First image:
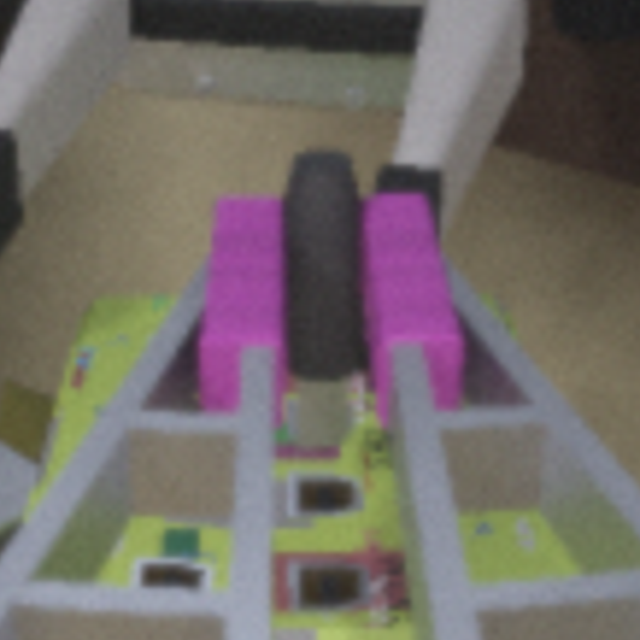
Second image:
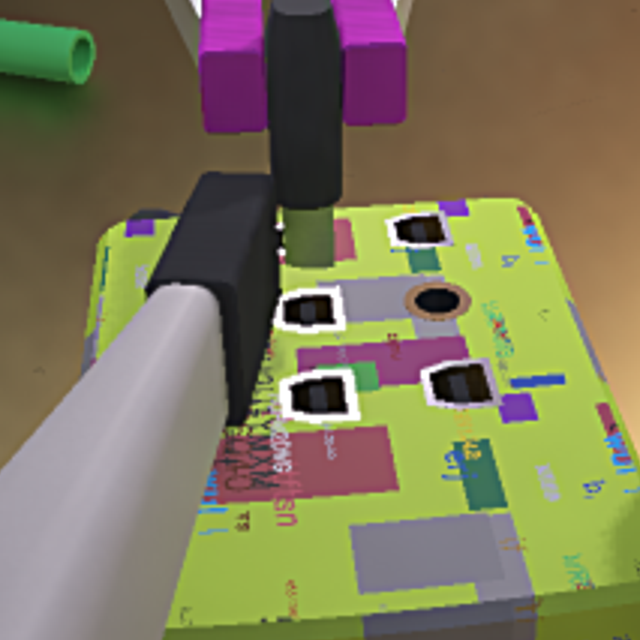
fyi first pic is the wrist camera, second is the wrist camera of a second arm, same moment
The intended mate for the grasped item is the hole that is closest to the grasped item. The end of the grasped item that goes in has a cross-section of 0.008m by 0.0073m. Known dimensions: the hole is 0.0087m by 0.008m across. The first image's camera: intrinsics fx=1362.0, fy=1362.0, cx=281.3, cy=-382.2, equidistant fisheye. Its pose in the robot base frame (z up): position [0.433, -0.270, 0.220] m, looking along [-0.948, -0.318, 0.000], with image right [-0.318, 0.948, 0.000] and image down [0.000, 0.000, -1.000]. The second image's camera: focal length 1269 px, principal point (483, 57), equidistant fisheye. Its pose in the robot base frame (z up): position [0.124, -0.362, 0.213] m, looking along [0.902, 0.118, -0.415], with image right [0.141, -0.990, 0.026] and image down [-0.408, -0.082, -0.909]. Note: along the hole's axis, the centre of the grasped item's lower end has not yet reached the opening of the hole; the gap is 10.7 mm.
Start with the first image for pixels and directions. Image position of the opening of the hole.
(325, 495)
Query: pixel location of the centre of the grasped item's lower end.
(322, 434)
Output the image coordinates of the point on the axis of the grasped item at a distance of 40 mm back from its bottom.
(322, 174)
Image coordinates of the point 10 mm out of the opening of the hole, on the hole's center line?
(326, 440)
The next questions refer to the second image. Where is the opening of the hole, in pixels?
(308, 310)
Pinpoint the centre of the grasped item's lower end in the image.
(308, 253)
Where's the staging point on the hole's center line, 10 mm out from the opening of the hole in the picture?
(305, 256)
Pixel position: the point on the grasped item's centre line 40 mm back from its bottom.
(301, 11)
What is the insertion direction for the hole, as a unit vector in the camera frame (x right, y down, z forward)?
[-0.03, 0.91, 0.42]
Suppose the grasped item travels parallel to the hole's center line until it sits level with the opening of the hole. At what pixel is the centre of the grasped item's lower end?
(311, 311)
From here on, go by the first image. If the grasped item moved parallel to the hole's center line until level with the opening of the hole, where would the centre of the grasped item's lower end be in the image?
(322, 493)
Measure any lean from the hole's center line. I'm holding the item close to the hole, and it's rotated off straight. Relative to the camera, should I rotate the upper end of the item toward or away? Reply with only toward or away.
toward
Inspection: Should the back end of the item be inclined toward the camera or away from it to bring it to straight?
The back end should be inclined 4° toward the camera.
